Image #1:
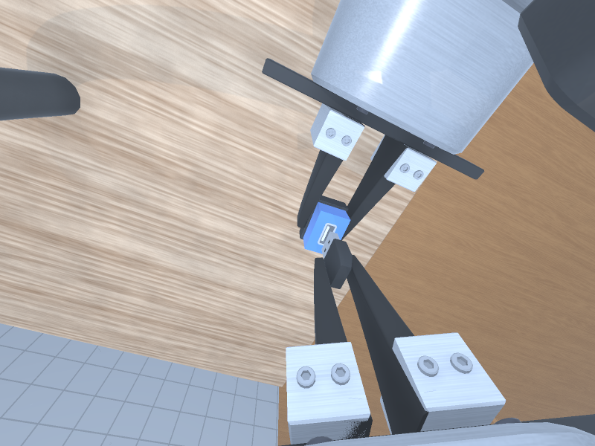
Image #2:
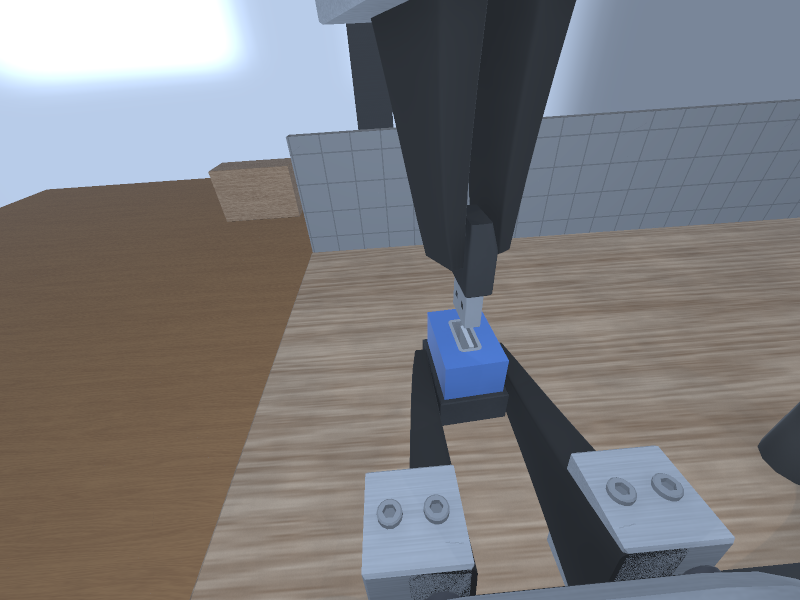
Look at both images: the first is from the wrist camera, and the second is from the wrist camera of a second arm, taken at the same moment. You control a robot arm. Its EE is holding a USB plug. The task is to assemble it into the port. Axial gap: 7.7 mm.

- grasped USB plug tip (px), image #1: (329,241)
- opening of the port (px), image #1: (327,234)
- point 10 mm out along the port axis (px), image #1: (330,244)
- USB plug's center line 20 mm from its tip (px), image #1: (336,263)
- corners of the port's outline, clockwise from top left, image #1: (327,224), (335,226), (326,244), (319,242)
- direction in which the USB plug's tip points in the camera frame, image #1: [-0.04, -0.44, 0.90]
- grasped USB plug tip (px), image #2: (465,314)
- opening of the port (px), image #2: (464,334)
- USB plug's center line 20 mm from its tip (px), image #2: (471,252)
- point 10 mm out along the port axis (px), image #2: (466,308)
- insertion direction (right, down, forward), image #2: [0.05, 0.80, 0.59]
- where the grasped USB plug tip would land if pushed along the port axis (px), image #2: (464,334)
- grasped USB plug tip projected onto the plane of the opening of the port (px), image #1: (327,234)
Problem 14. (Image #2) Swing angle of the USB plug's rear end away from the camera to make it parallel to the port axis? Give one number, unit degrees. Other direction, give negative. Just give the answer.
0
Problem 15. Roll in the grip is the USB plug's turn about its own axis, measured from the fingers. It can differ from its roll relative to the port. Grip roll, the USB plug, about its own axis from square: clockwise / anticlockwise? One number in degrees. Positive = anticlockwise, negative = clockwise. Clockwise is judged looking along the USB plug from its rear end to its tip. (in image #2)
-22
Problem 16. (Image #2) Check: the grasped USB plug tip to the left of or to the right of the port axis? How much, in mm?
0.0 mm
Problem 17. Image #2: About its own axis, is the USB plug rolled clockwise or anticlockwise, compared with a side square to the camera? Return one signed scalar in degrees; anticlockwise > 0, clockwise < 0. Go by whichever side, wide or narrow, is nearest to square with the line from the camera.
20
